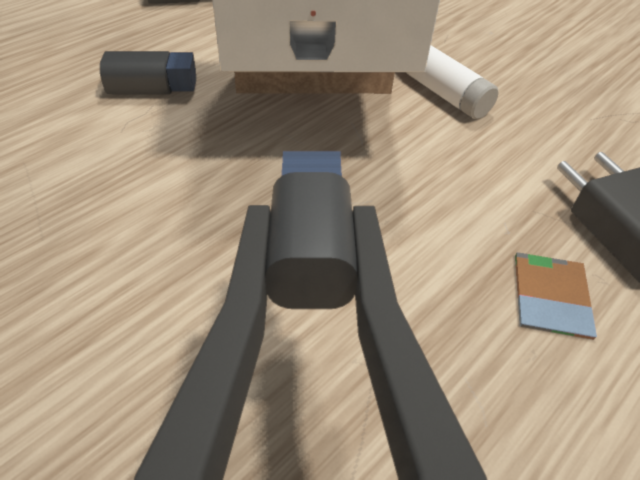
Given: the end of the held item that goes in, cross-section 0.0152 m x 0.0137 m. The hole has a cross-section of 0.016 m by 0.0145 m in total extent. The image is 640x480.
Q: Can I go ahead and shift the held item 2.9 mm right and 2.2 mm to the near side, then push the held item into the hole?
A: Not yet. Tilt the held item's back end 6° to the far side, pivoting on its tip. Then make that move, and slide it straight in.

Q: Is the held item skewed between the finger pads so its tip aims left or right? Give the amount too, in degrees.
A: 0°

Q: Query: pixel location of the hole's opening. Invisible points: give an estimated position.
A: [312, 41]

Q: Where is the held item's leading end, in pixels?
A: [311, 172]

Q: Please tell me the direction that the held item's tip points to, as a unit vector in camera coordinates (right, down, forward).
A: [0.00, -0.68, 0.73]

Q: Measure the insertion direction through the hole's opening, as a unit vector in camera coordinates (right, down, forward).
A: [-0.04, -0.75, 0.66]

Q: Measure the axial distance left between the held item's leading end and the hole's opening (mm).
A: 67.3

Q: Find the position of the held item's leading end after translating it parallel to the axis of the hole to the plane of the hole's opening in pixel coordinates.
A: [304, 47]

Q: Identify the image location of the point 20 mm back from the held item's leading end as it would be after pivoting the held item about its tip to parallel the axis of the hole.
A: [314, 225]
